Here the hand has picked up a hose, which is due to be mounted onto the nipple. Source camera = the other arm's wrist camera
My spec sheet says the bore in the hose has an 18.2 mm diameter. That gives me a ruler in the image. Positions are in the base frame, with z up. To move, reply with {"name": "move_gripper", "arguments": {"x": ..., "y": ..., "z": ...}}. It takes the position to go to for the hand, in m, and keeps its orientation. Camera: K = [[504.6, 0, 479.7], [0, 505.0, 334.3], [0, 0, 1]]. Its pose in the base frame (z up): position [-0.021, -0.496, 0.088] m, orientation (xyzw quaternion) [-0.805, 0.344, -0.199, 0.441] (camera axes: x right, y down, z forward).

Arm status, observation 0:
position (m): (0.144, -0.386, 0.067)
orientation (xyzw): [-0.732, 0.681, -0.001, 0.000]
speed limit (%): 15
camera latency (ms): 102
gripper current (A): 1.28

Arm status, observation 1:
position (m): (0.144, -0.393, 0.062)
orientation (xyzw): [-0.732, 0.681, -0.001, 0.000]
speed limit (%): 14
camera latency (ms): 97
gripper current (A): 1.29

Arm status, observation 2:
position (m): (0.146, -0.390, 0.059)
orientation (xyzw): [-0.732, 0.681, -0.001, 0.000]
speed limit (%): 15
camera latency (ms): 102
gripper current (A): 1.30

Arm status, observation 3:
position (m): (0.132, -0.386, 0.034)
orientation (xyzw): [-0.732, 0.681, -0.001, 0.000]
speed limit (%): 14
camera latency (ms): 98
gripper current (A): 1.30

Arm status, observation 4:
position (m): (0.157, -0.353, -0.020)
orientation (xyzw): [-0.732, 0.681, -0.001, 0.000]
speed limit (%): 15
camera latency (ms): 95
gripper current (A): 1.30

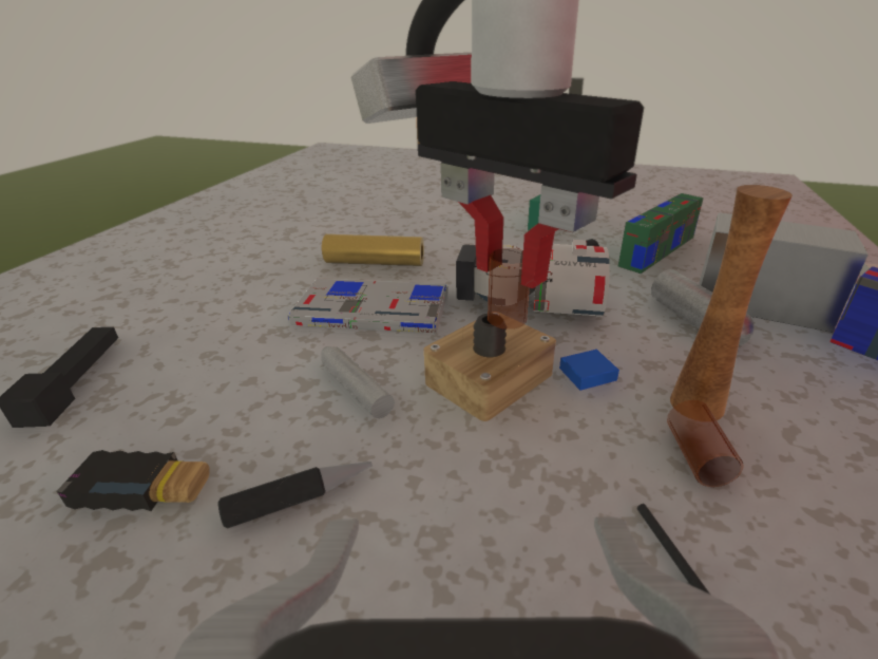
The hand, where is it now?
(0.157, -0.353, -0.020)
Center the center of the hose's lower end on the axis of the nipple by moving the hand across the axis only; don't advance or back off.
{"name": "move_gripper", "arguments": {"x": 0.150, "y": -0.347, "z": -0.020}}
